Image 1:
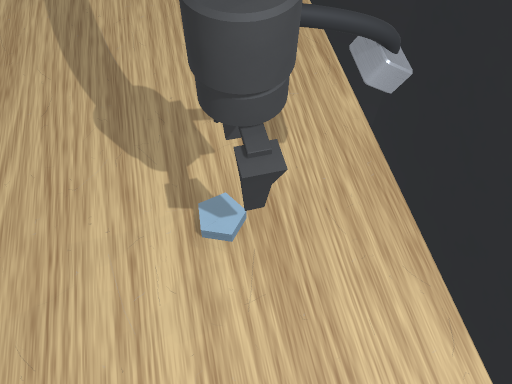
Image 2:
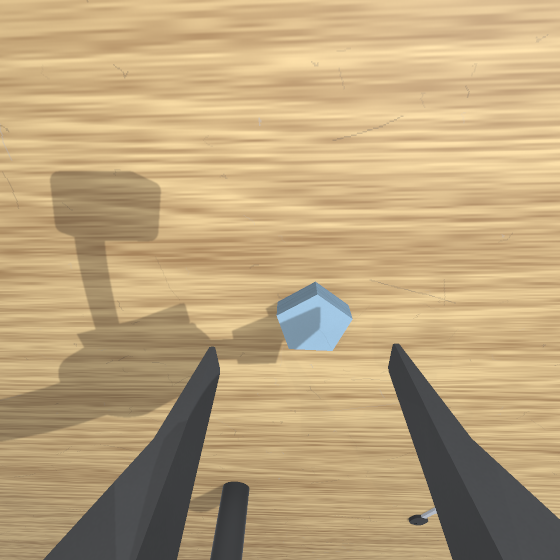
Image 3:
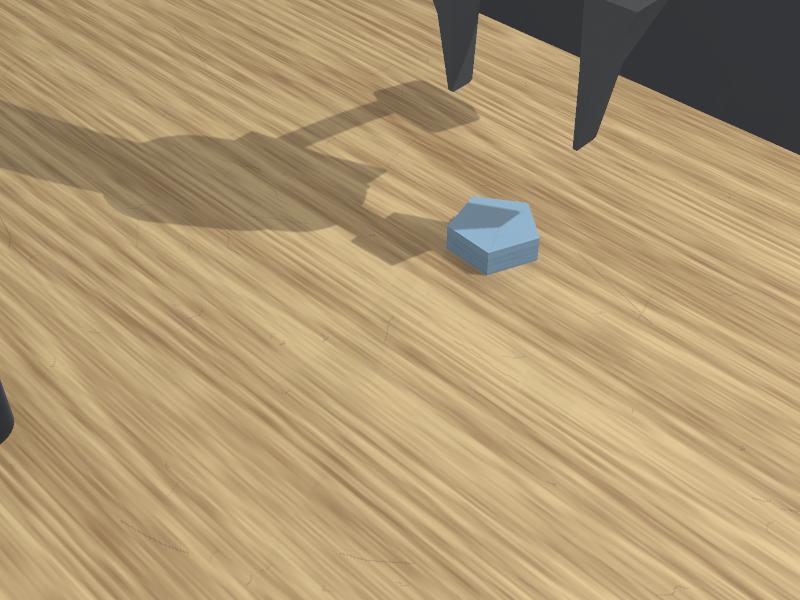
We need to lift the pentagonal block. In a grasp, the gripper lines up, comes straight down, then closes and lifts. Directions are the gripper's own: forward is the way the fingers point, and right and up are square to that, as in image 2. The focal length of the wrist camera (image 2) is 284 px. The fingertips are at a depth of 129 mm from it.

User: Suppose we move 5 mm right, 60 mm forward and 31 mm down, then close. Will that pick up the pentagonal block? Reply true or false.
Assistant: true

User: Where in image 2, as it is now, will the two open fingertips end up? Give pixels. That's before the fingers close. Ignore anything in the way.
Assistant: (250, 325) and (364, 323)

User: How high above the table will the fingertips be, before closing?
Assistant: 6 mm
